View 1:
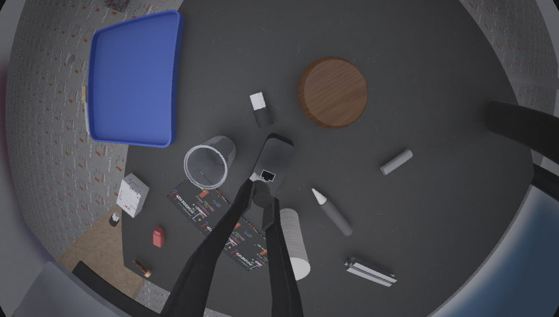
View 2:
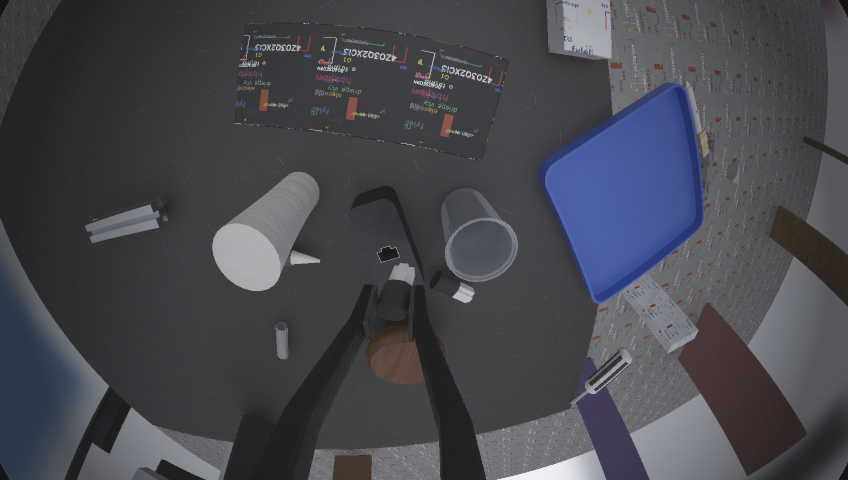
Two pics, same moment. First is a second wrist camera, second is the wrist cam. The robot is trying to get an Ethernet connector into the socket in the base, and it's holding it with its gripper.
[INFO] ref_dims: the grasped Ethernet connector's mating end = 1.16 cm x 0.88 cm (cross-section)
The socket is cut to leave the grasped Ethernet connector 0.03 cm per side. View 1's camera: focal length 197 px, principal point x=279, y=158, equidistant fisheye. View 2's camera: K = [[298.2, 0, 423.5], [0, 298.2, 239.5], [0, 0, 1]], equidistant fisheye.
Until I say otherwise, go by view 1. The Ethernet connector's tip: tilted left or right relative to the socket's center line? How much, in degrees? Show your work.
Tip at x=257, y=178
30 mm back along its center line: x=262, y=198
If it were straight, that would be at x=253, y=195
The difference has a component of 9.5 px right
At about 1.36 px/mm, that's 9.5 / 1.36 = 7.0 mm
Its tail end leans asin(7.0 / 30) = 13° that way, so its tip points left
=> left, 13 deg

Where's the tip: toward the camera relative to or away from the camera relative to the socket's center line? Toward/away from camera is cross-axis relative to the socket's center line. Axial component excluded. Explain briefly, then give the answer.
View 1: tip at x=257, y=178, socket at x=267, y=175
View 2: tip at x=404, y=270, socket at x=388, y=254
Let g be the gap along the axis, d the offset away from view 1's camera, and s the offset to the right in view 1
s ≈ -9.5 mm
In view 1 it looks 3.5 mm out along the axis: 0.4 g + 0.91 d + 0.06 s = 3.5
In view 2 it looks 8.2 mm out along the axis: 0.54 g - 0.67 d + 0.52 s = 8.2
Solving: g = 19.3 mm, d = -4.0 mm
=> toward

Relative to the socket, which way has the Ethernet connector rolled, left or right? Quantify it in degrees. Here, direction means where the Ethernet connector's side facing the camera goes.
right, 17 deg

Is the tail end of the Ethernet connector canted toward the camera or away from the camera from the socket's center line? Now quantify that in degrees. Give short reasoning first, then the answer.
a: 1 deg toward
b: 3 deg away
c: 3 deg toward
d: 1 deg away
Tip at x=257, y=178
30 mm back along its center line: x=262, y=198
If it were straight, that would be at x=253, y=195
The difference has a component of 1.8 px away from the camera
At about 1.17 px/mm, that's 1.8 / 1.17 = 1.5 mm
Its tail end leans asin(1.5 / 30) = 3° that way, so its tip points toward the camera
=> b
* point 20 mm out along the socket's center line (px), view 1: x=266, y=184
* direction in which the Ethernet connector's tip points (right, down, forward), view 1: [-0.23, -0.39, 0.89]
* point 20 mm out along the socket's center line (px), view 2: x=387, y=273
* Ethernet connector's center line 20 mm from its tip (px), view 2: x=396, y=294
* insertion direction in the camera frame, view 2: [-0.06, -0.49, 0.87]
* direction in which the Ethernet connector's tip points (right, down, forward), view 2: [0.17, -0.55, 0.82]
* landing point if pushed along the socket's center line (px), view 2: x=404, y=252
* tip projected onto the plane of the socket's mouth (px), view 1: x=258, y=170
